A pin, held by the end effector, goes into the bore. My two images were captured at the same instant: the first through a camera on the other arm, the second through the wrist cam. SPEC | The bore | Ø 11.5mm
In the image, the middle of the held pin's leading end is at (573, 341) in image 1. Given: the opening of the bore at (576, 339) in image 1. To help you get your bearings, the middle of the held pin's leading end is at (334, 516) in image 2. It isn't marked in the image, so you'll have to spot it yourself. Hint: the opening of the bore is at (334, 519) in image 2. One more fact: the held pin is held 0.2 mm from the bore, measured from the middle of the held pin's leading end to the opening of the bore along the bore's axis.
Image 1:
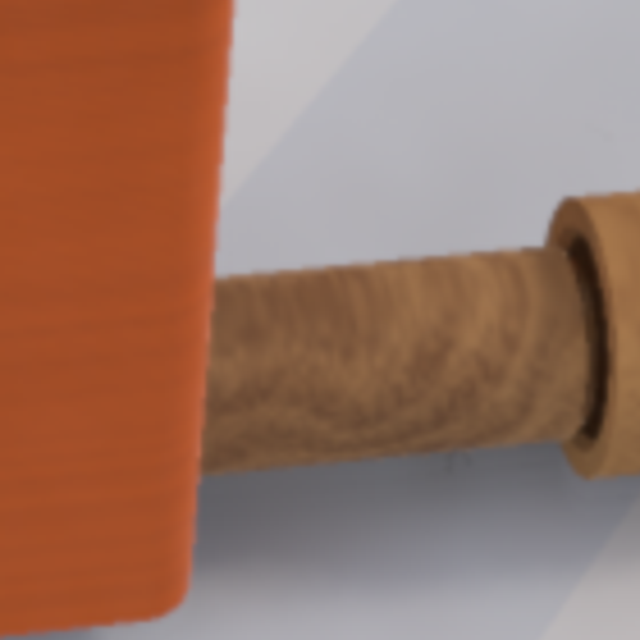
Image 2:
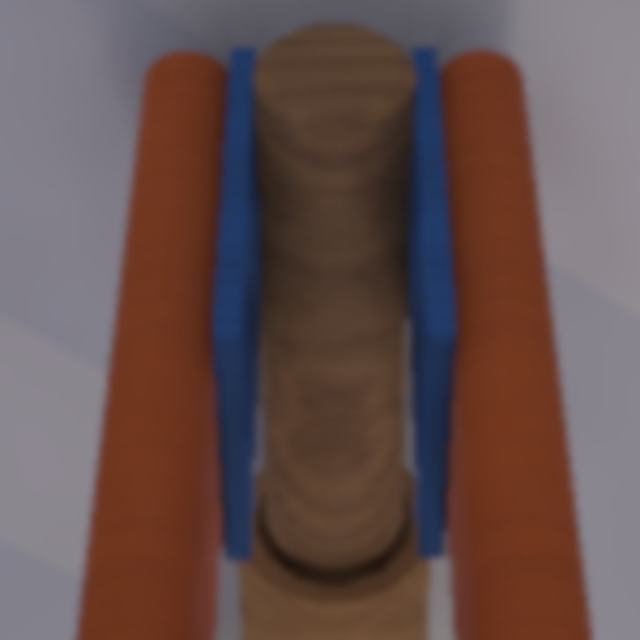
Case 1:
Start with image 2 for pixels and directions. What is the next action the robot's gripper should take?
It's lined up and straight, so slide it straight in.
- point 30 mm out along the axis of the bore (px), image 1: (51, 390)
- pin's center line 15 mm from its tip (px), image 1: (313, 366)
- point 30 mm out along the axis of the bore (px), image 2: (334, 247)
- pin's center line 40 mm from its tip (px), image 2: (334, 137)
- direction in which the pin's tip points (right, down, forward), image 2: [-0.02, 0.82, 0.57]
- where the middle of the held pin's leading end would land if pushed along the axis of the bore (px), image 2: (334, 518)
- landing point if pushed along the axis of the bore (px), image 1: (576, 341)
